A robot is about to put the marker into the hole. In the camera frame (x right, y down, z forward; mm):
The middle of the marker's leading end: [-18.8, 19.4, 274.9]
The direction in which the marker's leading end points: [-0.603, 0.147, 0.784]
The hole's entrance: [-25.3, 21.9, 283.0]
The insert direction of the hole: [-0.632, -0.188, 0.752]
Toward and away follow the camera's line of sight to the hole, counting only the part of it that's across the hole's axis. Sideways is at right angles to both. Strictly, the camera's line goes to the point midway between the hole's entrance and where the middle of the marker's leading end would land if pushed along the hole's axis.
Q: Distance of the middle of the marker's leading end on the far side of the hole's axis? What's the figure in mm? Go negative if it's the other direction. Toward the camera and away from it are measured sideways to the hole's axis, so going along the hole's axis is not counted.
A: -1.9
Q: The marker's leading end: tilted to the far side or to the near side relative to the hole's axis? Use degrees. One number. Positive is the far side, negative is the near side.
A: 9.6
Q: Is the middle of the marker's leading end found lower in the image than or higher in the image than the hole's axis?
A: higher
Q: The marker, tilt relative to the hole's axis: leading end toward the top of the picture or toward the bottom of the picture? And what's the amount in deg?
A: 17.0° down
